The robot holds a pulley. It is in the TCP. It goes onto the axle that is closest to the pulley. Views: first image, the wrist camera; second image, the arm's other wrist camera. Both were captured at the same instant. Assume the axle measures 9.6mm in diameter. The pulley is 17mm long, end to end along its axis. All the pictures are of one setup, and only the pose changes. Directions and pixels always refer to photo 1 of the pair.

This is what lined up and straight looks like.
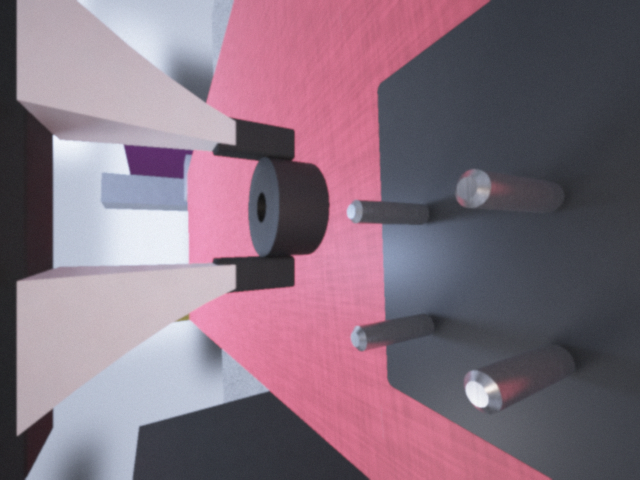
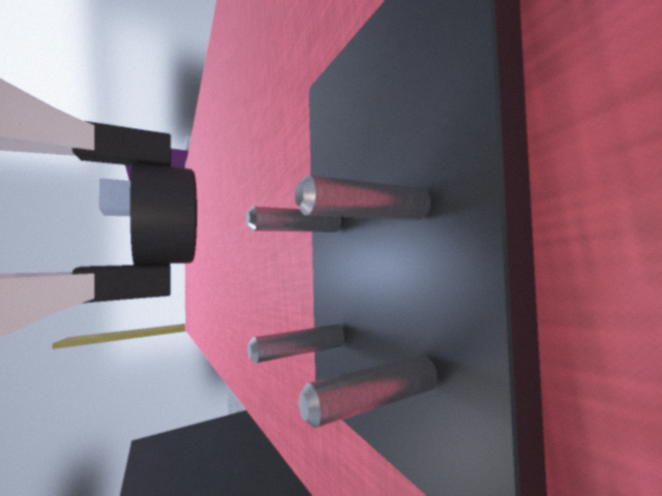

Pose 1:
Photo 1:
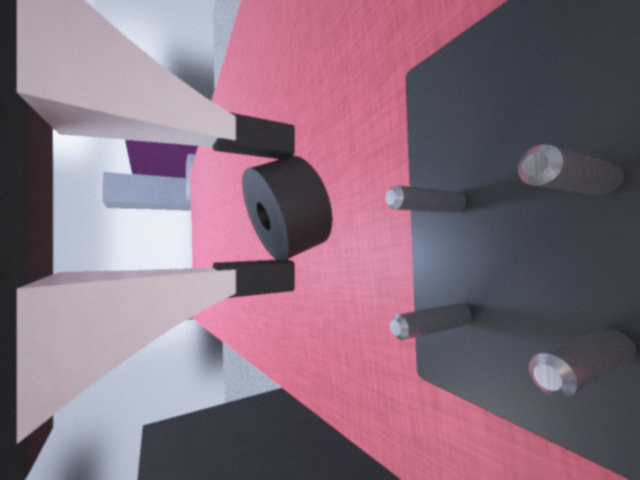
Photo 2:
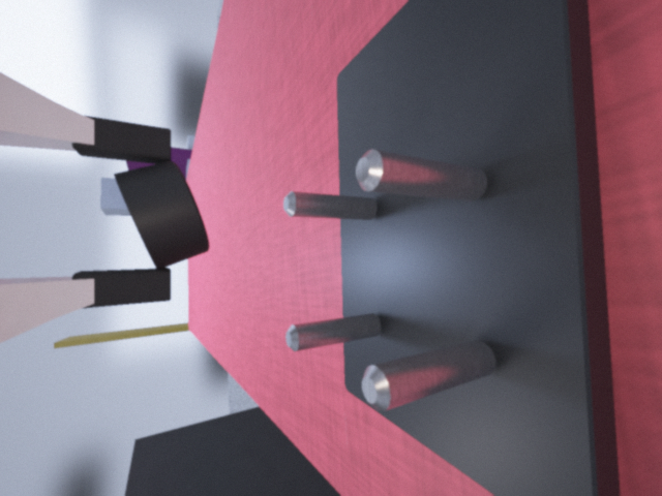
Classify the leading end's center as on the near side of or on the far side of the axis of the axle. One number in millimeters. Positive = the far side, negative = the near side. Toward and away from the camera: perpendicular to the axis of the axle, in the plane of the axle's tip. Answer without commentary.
9.2

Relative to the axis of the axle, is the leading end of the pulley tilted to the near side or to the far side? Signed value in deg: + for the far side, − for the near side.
3.4
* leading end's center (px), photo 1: (306, 200)
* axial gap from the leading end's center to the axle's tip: 31.1 mm

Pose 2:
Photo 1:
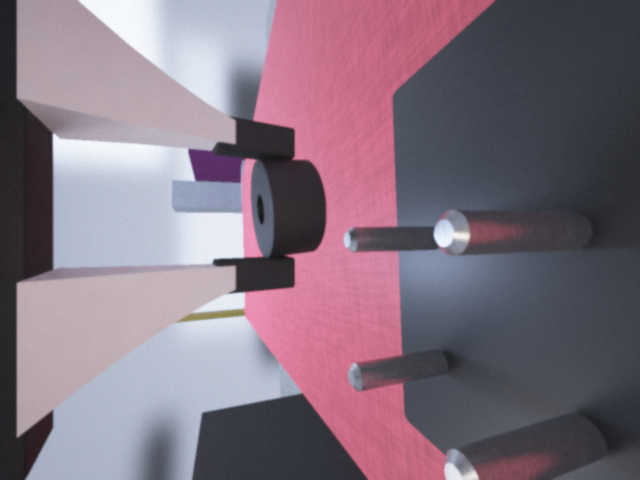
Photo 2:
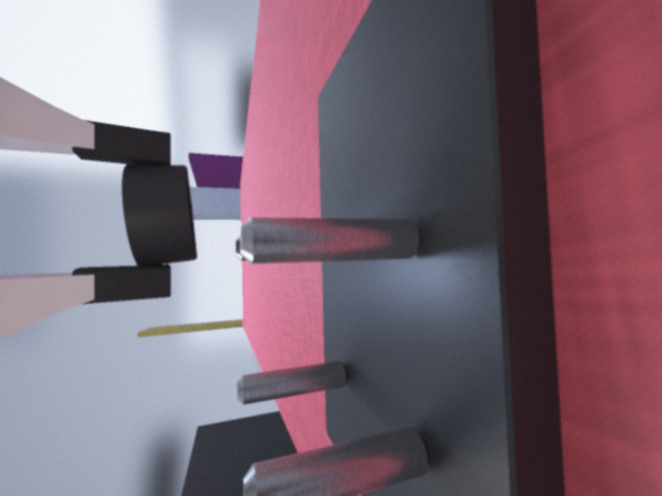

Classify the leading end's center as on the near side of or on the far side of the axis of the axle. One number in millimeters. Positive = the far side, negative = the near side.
2.9

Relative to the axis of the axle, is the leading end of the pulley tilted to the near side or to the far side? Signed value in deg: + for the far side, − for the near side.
4.9
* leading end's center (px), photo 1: (308, 206)
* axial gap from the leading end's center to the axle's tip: 13.9 mm

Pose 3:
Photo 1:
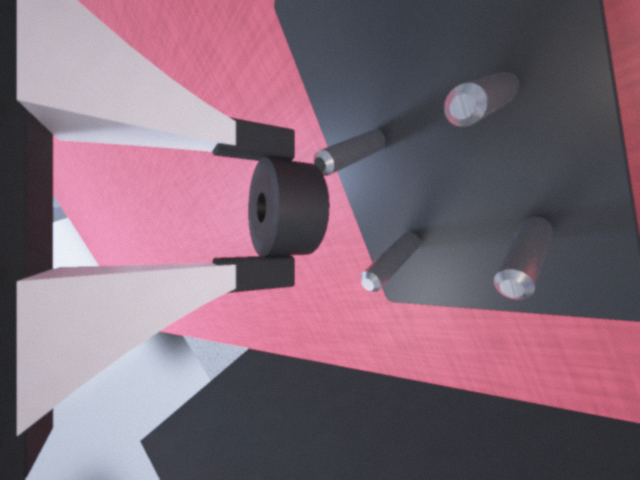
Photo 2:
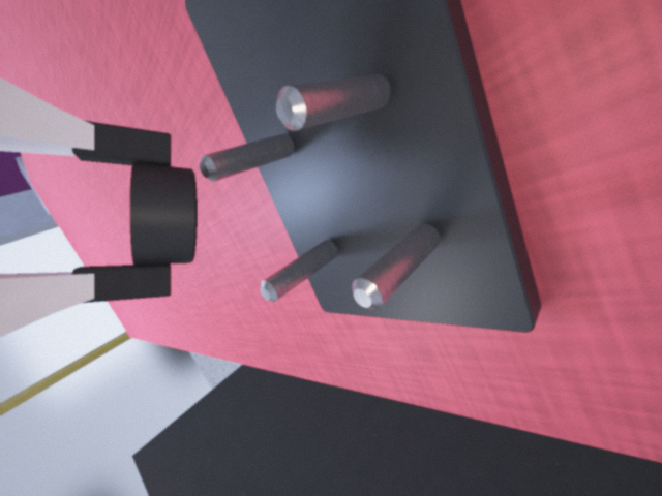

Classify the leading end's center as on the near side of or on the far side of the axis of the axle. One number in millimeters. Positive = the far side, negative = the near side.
6.8

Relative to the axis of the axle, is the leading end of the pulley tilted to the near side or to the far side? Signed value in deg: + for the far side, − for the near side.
-12.3
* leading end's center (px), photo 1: (307, 209)
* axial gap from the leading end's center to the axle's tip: 8.6 mm
